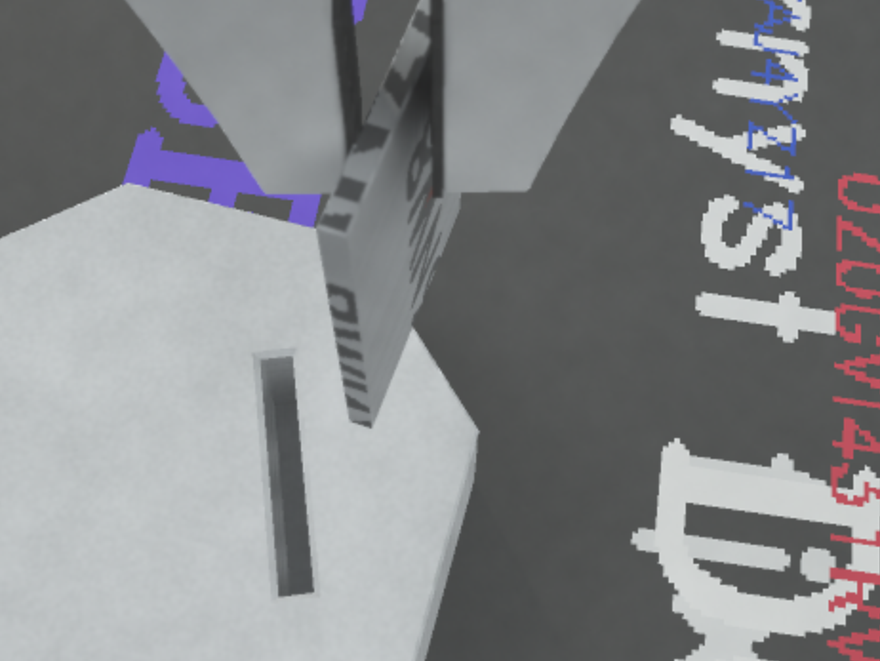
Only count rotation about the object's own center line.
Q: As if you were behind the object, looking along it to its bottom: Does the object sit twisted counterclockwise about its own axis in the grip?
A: No
